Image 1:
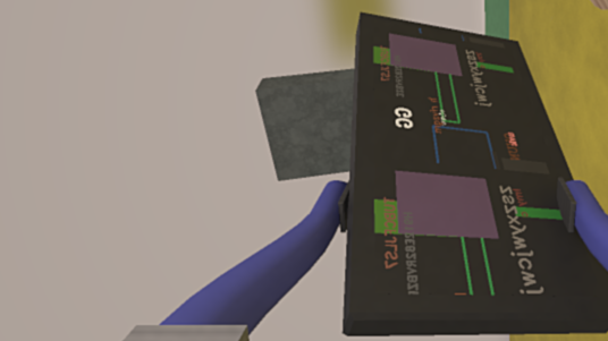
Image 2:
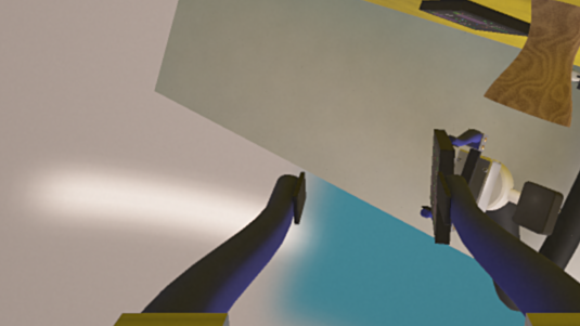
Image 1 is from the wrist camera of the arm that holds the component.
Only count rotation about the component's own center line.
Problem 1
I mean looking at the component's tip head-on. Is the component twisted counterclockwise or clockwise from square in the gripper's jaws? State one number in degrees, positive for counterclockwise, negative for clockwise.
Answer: 17
